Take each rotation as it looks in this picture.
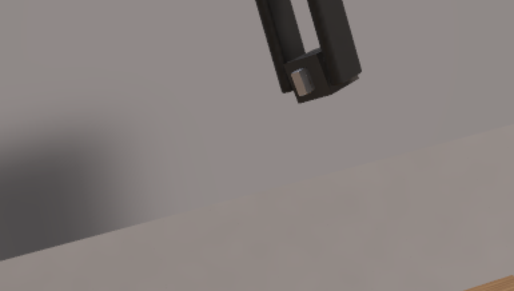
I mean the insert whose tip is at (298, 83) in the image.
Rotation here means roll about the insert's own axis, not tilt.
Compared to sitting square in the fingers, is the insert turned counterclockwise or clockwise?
Counterclockwise
